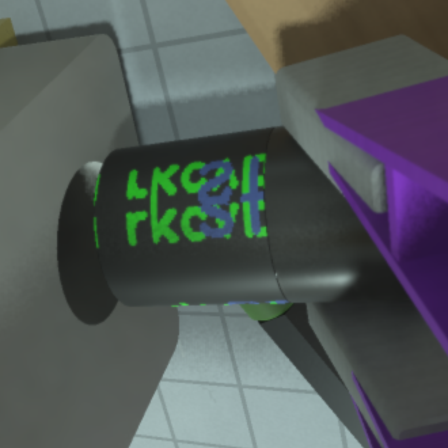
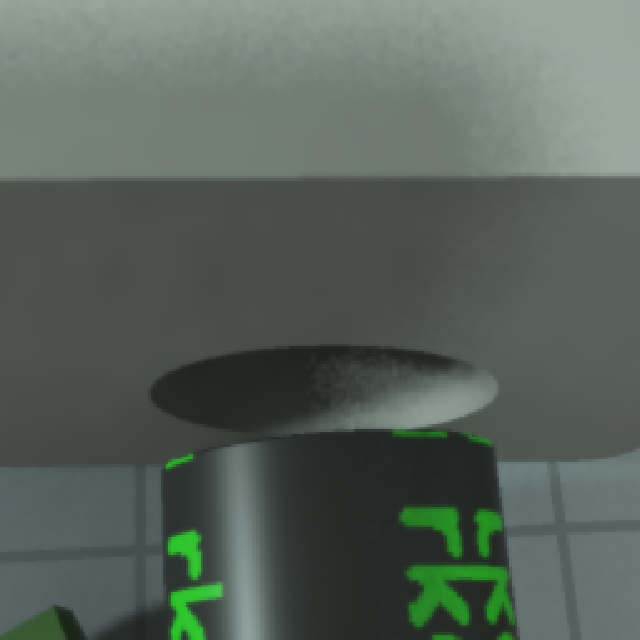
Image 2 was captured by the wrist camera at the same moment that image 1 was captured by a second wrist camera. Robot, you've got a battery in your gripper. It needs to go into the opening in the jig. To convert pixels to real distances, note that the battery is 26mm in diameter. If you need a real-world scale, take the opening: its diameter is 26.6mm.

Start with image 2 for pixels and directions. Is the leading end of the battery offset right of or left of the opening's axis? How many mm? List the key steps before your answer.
Tip at (327, 457), opening at (323, 395)
Gap along the axis ≈ 3.7 mm
Pushed straight in, it lands at (326, 409)
Its miss has a component of 2.4 px right
Scale that way ≈ 12.85 px/mm
Offset = 2.4 / 12.85 = 0.2 mm
Answer: Right, 0.2 mm
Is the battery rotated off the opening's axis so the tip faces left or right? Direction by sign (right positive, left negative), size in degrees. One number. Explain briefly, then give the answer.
Tip at (327, 457)
10 mm back along its center line: (337, 594)
If it were straight, that would be at (330, 593)
The difference has a component of 7.7 px right
At about 13.37 px/mm, that's 7.7 / 13.37 = 0.6 mm
Its rear end leans asin(0.6 / 10) = 3° that way, so its tip points left
Answer: -3
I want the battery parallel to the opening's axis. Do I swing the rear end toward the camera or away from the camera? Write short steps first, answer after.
Tip at (327, 457)
10 mm back along its center line: (337, 594)
If it were straight, that would be at (330, 593)
The difference has a component of 1.1 px away from the camera
At about 1.85 px/mm, that's 1.1 / 1.85 = 0.6 mm
Its rear end leans asin(0.6 / 10) = 3° that way, so its tip points toward the camera
Answer: Toward
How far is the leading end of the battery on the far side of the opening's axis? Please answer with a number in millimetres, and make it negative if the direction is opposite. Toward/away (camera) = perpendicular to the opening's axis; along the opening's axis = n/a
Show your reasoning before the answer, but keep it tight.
Image 2: tip at (327, 457), opening at (323, 395)
Image 1: tip at (126, 227), opening at (96, 243)
Let g be the gap along the axis, d the offset away from image 2's camera, and s the offset to the right in image 2
s ≈ 0.2 mm
In image 2 it looks 4.7 mm out along the axis: 0.97 g + 0.25 d = 4.7
In image 1 it looks -2.7 mm across the axis (down is positive): -0.59 d - 0.81 s = -2.7
Solving: g = 3.7 mm, d = 4.3 mm
Answer: +4.3
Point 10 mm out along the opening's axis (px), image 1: (154, 244)
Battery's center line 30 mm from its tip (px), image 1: (319, 211)
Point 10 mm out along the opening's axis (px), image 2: (326, 531)
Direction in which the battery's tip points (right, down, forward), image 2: [-0.07, -0.90, 0.42]
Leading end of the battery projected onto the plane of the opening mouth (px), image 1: (105, 227)
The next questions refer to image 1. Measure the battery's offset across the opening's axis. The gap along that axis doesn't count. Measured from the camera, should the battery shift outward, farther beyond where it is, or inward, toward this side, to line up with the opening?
Inward
